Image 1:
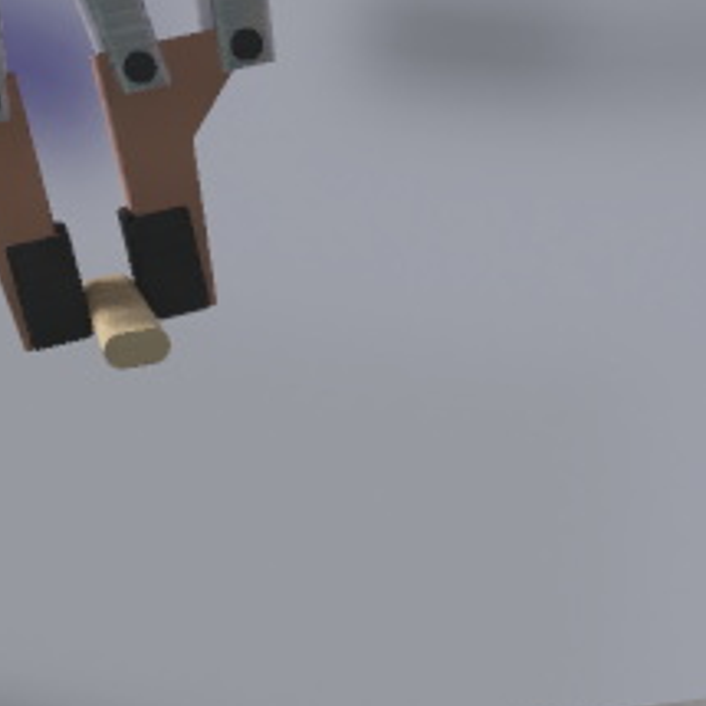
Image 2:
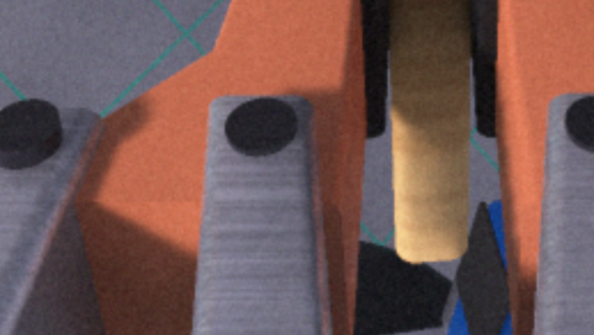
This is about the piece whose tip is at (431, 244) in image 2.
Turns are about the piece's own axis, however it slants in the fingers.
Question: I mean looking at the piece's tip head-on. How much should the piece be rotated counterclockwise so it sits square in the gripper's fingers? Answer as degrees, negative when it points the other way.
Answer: 5
